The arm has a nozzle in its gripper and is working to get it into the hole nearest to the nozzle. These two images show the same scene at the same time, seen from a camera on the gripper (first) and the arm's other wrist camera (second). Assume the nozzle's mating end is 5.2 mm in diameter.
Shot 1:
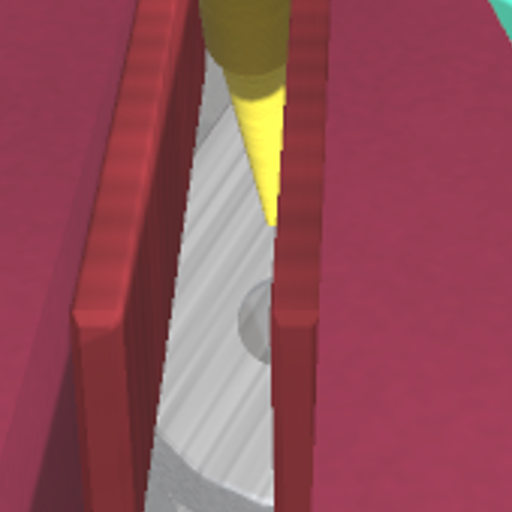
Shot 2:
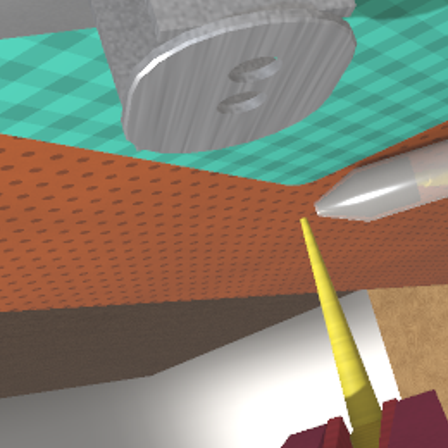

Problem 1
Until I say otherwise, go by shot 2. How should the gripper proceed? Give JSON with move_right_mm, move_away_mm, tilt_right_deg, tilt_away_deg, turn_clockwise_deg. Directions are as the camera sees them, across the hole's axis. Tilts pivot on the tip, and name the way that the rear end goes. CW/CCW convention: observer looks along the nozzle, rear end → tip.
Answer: {"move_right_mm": -0.1, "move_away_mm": -0.4, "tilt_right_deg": 0, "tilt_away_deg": 0, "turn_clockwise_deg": 0}
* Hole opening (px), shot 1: [282, 320]
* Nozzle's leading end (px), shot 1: [272, 220]
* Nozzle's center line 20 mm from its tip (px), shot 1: [261, 112]
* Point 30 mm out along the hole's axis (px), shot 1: [268, 187]
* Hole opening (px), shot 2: [255, 69]
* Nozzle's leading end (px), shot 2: [303, 219]
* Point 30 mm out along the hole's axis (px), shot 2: [318, 269]
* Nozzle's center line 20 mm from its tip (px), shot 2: [344, 349]
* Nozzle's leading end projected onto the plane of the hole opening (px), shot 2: [256, 70]
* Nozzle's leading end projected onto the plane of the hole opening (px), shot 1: [281, 315]
